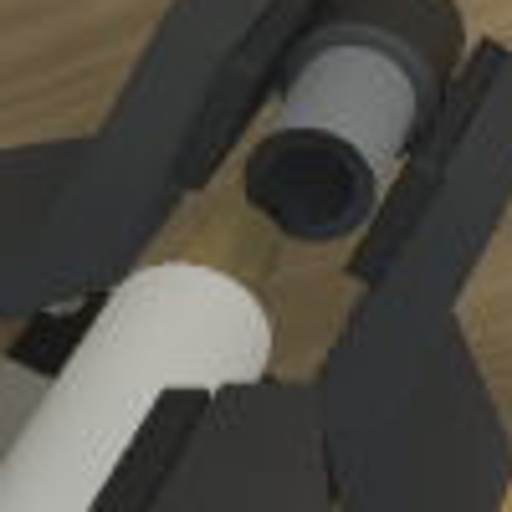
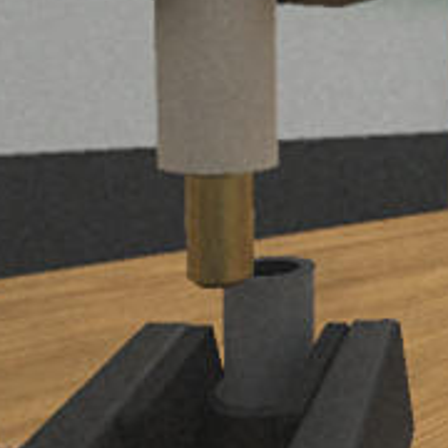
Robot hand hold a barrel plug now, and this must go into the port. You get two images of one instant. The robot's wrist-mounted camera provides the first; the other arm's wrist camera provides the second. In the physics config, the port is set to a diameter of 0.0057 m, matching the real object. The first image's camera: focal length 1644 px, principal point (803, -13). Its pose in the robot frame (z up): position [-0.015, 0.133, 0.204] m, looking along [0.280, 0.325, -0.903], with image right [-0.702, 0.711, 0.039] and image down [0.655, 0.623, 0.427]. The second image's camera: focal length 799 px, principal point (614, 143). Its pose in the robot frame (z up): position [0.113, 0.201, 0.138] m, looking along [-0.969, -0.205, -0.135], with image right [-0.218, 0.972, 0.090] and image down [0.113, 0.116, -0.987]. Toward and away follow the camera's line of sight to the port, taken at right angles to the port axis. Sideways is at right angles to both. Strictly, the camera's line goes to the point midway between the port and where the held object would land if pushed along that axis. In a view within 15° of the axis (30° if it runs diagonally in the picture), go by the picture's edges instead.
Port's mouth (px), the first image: (310, 185)
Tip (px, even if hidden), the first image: (244, 233)
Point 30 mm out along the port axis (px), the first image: (139, 507)
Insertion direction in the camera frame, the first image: [0.00, -0.40, 0.92]
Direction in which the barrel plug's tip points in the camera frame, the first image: [-0.01, -0.40, 0.92]
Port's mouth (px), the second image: (269, 268)
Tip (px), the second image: (221, 282)
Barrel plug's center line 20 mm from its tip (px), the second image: (217, 64)
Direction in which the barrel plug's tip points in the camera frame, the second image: [-0.05, 0.99, 0.13]
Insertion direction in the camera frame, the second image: [-0.05, 0.99, 0.13]
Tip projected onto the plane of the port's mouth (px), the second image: (221, 283)
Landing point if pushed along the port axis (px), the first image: (245, 232)
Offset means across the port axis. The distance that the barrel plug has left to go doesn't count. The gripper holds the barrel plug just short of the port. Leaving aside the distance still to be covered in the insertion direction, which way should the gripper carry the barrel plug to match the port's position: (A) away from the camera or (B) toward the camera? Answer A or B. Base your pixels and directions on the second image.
A
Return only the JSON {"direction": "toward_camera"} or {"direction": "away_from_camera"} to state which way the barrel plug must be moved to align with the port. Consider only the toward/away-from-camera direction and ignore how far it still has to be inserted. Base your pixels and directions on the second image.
{"direction": "away_from_camera"}
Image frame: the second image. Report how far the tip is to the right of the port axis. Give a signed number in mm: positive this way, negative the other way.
-4.2
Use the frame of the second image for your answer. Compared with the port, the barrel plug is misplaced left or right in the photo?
Left
